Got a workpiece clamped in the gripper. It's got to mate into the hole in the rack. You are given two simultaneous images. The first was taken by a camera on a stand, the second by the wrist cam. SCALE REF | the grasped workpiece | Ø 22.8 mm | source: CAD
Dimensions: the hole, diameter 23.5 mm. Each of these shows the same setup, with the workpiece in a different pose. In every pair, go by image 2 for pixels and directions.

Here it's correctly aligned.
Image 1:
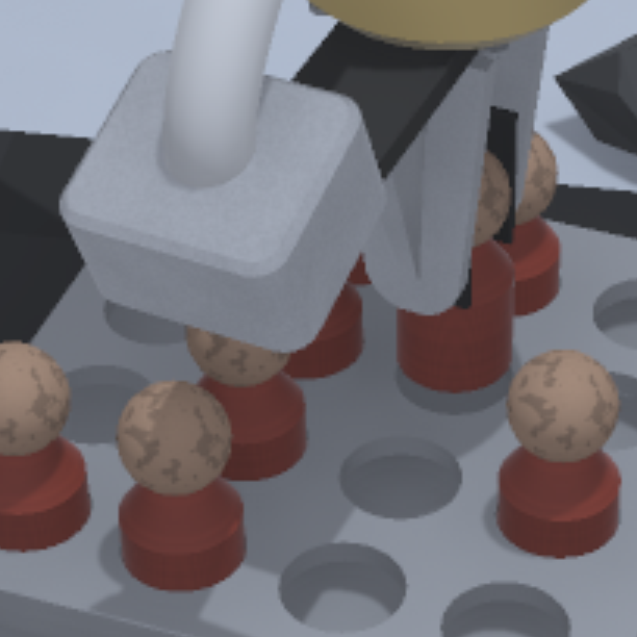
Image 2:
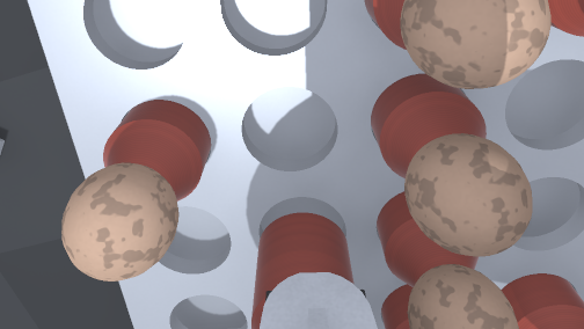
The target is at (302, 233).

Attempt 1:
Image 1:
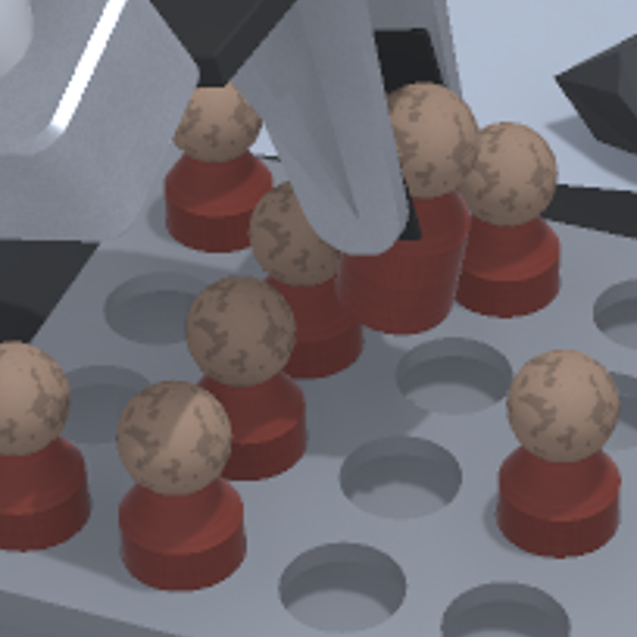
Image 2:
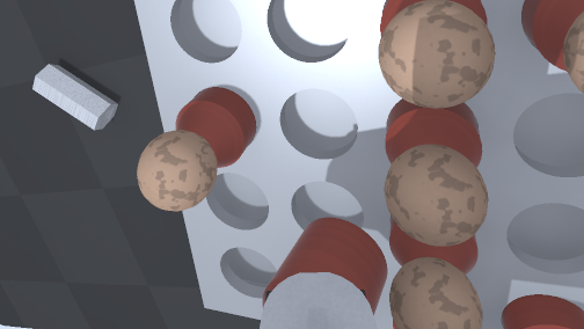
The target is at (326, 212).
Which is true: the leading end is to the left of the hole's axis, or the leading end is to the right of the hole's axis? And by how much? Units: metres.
right, 0.007 m
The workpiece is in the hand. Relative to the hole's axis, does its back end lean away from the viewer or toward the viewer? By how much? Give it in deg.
toward, 1 deg
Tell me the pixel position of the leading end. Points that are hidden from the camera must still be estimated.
(343, 256)
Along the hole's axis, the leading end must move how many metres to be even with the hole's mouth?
0.024 m

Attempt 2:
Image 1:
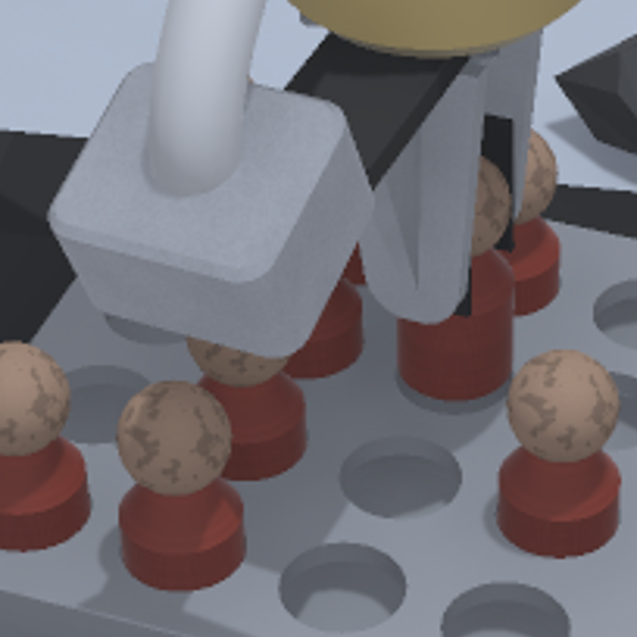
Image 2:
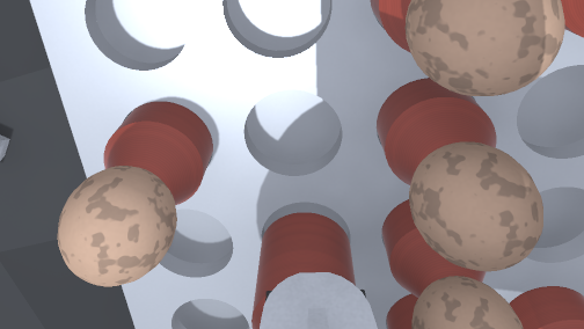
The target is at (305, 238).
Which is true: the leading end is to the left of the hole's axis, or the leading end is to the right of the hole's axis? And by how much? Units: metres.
0.000 m
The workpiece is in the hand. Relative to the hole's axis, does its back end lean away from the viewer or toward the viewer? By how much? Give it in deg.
0 deg
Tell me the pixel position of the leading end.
(305, 246)
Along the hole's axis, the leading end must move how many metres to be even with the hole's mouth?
0.003 m

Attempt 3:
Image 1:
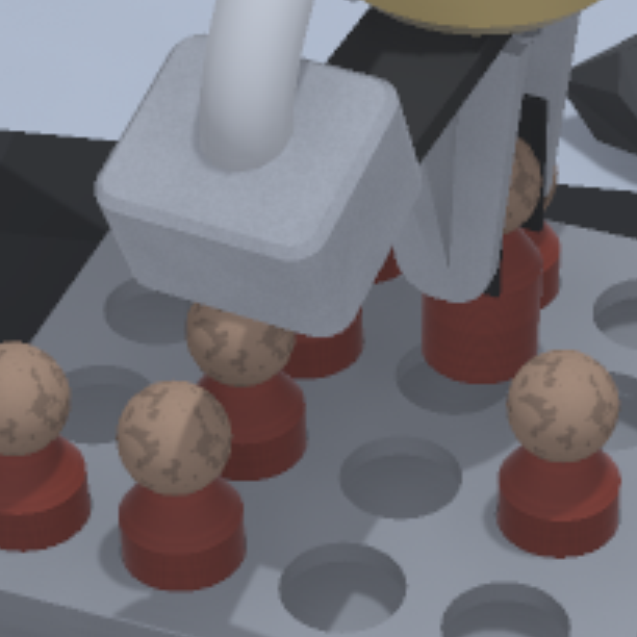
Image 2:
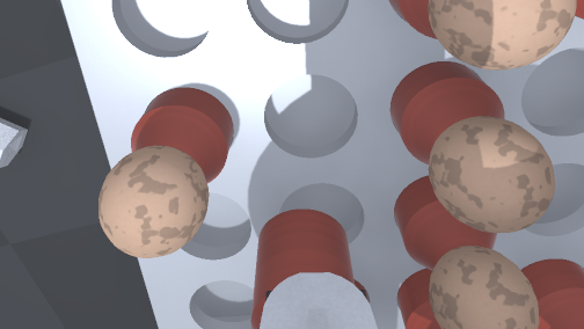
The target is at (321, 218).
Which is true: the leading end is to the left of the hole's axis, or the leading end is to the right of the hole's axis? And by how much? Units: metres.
left, 0.005 m
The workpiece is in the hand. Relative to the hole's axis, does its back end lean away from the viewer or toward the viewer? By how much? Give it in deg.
away, 3 deg
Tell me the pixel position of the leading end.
(302, 242)
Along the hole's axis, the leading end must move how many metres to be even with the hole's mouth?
0.008 m

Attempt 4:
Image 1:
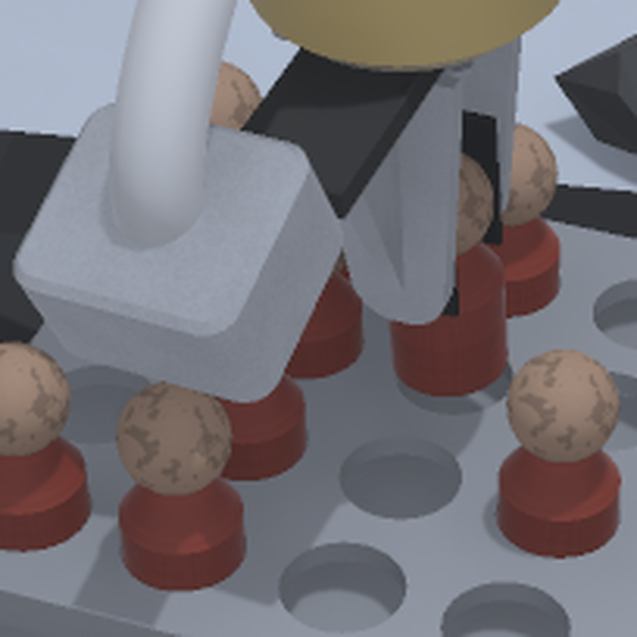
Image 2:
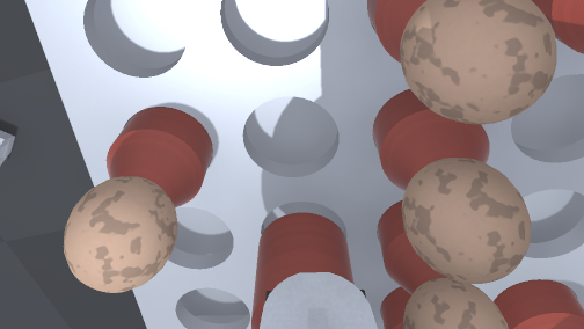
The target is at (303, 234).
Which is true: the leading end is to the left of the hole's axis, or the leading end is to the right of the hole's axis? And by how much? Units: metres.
0.000 m
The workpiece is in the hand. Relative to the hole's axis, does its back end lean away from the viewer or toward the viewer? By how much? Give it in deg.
toward, 4 deg
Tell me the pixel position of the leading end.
(302, 247)
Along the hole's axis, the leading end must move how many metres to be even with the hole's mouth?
0.006 m
